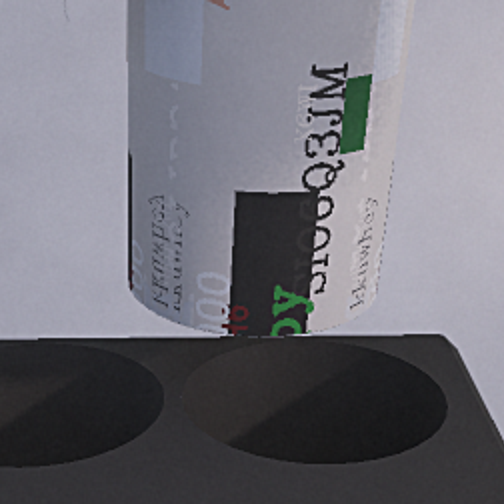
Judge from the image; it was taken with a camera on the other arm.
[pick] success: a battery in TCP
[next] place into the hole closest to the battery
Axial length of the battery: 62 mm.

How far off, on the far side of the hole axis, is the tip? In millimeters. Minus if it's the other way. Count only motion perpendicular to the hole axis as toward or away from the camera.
5.8
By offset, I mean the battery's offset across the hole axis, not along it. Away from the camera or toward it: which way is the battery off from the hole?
away
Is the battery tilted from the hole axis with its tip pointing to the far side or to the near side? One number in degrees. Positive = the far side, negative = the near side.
1
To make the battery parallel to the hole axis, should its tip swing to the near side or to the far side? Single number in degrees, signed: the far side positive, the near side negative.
-1
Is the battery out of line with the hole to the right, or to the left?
left
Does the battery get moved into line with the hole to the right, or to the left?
right
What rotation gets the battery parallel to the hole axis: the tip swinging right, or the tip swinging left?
Right
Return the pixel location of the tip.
(251, 283)
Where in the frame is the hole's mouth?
(313, 396)
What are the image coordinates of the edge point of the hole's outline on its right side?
(446, 401)
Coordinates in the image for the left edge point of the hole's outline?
(182, 391)
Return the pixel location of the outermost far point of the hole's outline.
(313, 340)
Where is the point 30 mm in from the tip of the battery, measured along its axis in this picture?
(266, 47)
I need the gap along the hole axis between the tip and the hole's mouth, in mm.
13.5 mm
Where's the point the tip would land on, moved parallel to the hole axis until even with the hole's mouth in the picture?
(248, 374)
